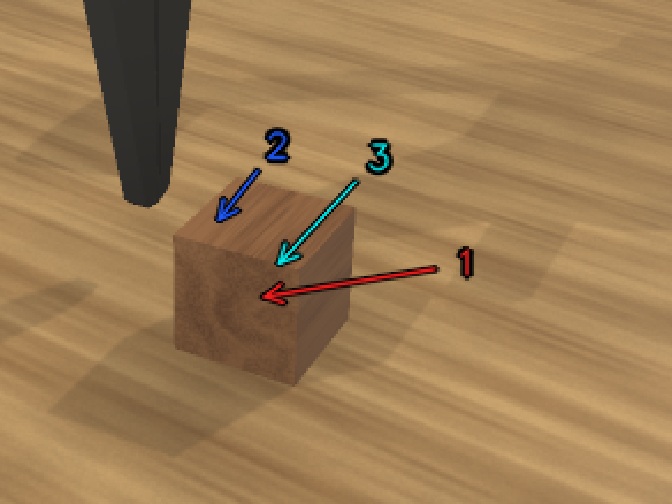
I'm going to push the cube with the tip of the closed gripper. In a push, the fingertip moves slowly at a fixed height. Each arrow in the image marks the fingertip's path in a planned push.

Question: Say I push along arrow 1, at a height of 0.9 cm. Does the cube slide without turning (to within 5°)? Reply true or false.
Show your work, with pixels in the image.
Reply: The push goes from [435, 268] to [264, 296].
In the image, it goes mostly left.
The center of mass is at [264, 278]. Projected to the push's height, it's at [264, 295].
The push's line passes through the center of mass.
Pushing left, through the center of mass, slides it with almost no turn.
Answer: true
